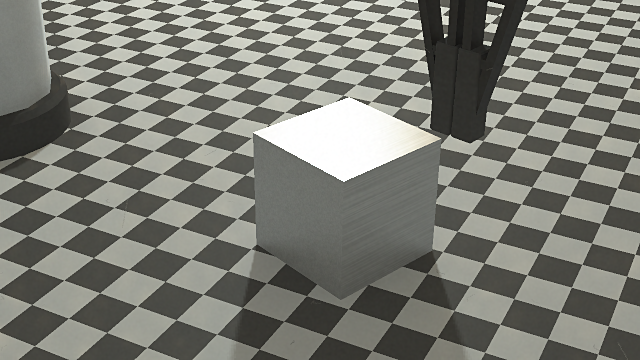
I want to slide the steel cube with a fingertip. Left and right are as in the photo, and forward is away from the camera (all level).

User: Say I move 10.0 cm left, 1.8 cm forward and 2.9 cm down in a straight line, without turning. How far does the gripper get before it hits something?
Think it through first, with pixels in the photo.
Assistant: Path of the gripper's tip: [456, 132] to [171, 178]
Height above the table: 7.3 cm to 4.4 cm
Nothing is in the way.
Answer: All the way
